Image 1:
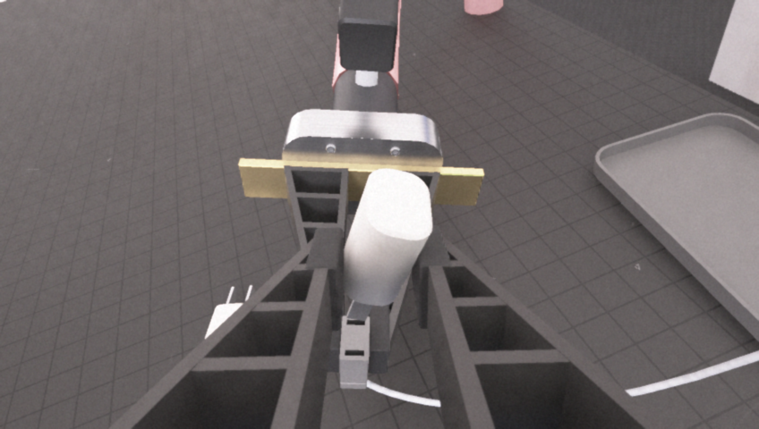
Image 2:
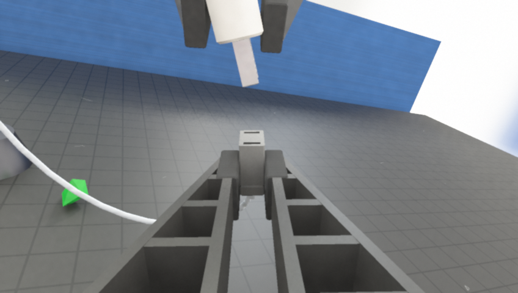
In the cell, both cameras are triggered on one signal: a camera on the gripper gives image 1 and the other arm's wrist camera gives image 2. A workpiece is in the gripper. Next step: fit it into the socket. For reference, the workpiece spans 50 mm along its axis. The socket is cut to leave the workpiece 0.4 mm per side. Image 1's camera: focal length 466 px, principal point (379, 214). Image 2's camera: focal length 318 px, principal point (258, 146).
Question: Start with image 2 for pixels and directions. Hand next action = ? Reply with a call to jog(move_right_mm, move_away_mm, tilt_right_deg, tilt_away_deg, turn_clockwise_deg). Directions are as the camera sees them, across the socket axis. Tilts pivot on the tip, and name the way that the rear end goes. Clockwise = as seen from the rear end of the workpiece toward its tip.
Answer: jog(0.2, -0.5, 12, -1, 0)
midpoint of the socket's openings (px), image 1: (355, 337)
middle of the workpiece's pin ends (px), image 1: (356, 301)
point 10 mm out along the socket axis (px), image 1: (355, 322)
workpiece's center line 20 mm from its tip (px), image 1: (372, 266)
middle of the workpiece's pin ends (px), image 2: (251, 82)
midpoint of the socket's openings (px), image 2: (251, 137)
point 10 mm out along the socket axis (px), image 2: (251, 115)
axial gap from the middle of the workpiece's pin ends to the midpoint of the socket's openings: 24 mm
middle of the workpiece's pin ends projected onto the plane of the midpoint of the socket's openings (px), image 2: (251, 137)
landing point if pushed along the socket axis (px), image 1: (355, 338)
